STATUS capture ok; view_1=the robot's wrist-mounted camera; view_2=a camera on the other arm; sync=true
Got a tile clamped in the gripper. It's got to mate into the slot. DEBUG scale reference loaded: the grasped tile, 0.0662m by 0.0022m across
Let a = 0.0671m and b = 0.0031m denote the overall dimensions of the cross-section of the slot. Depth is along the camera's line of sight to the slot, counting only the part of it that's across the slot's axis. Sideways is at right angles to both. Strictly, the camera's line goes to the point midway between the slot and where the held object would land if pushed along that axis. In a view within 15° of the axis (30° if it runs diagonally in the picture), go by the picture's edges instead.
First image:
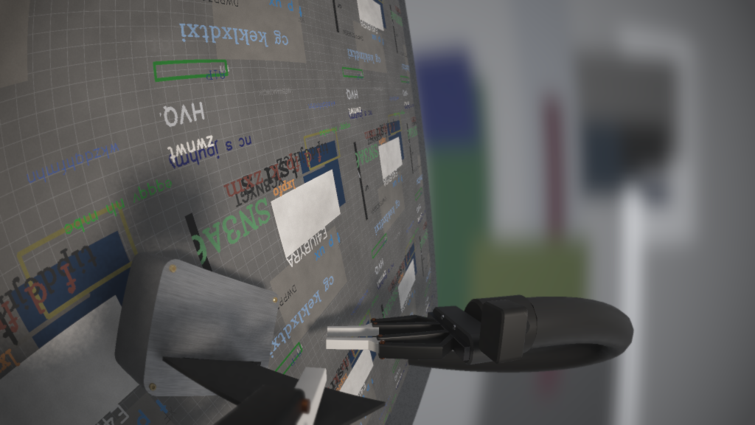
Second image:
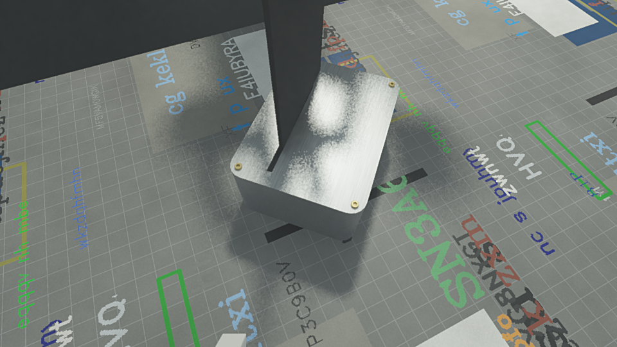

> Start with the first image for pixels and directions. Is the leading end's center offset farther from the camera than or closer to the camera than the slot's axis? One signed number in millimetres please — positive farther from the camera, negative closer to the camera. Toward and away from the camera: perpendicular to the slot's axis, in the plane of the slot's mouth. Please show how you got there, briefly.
The first image: leading end at (209, 361), slot at (225, 362)
The second image: leading end at (301, 105), slot at (292, 124)
Let g be the gap along the axis, d the offset away from the first image's camera, and s the offset downward in the first image
s ≈ 3.9 mm
In the first image it looks -9.2 mm out along the axis: 0.7 g + 0.72 d - 0.01 s = -9.2
In the second image it looks 10.6 mm out along the axis: 0.63 g - 0.59 d + 0.51 s = 10.6
Solving: g = 0.9 mm, d = -13.6 mm
Answer: -13.6

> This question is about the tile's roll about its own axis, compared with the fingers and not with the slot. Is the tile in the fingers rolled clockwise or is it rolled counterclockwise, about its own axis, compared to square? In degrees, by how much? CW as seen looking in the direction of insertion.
22° clockwise
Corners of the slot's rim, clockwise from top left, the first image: (182, 357), (261, 361), (260, 365), (181, 362)
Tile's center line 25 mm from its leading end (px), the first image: (237, 375)
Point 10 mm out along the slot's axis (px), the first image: (236, 367)
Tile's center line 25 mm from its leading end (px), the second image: (301, 73)
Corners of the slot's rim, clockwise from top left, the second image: (309, 84), (313, 85), (271, 172), (266, 170)
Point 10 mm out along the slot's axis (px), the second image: (291, 112)
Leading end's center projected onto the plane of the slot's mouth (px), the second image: (301, 107)
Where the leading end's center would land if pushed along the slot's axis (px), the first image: (208, 361)
